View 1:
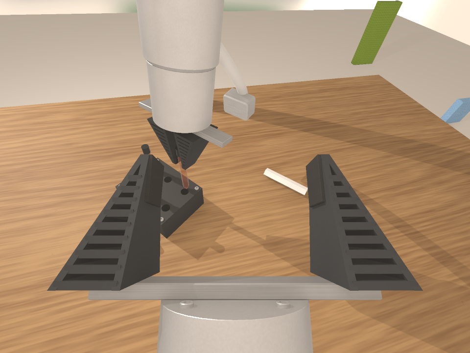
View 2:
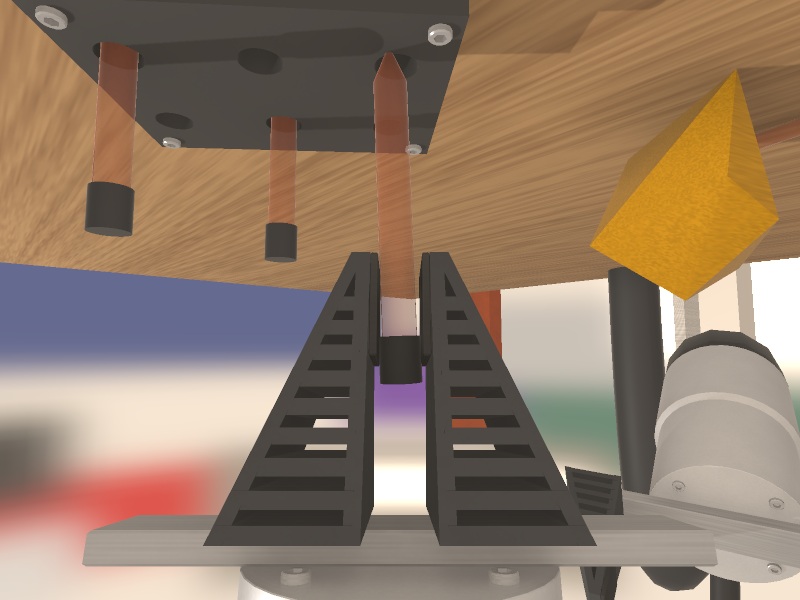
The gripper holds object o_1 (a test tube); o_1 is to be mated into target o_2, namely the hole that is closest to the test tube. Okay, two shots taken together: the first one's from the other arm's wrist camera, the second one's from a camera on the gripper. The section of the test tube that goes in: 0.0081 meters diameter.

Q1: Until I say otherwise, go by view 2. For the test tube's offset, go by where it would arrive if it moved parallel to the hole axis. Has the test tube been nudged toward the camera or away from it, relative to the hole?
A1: Toward it
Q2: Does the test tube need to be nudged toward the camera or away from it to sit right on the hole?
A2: Away from it
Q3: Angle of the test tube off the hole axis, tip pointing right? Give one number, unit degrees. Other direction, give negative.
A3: -2.1
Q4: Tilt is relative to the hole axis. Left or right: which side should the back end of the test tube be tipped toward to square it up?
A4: Left
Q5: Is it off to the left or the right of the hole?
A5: left
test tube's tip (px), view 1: [186, 188]
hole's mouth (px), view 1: [184, 191]
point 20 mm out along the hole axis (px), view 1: [182, 182]
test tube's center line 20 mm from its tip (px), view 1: [185, 179]
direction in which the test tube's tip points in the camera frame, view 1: [-0.07, 0.62, 0.78]
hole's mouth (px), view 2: [396, 67]
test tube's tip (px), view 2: [389, 54]
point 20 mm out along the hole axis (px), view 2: [396, 142]
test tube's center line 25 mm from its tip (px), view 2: [392, 154]
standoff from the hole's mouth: 0 mm
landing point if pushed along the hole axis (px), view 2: [389, 53]
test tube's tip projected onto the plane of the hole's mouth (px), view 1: [186, 188]
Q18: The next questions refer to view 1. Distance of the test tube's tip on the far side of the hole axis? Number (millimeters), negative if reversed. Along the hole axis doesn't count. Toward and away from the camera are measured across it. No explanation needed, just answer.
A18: +5
